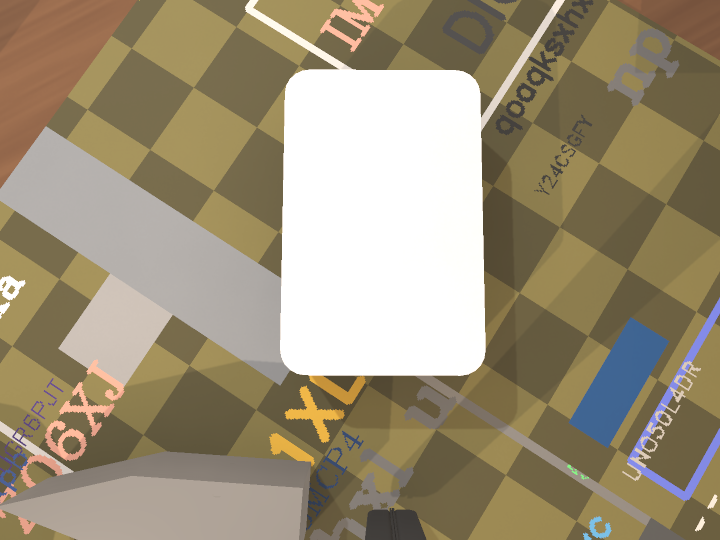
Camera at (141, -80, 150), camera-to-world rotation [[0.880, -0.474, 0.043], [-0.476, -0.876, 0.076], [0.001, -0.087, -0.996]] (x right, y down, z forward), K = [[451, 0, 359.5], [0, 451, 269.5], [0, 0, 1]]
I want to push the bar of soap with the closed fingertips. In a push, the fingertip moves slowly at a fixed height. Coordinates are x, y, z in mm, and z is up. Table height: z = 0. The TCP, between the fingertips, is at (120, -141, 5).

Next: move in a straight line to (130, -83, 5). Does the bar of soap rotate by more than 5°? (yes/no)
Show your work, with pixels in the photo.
The push goes from (391, 516) to (332, 336).
In the photo, it goes mostly up.
The center of mass is at (380, 226). Projected to the push's height, it's at (379, 230).
The push's line passes left of the center of mass.
Pushing up, left of the center of mass, turns it clockwise.
Answer: yes
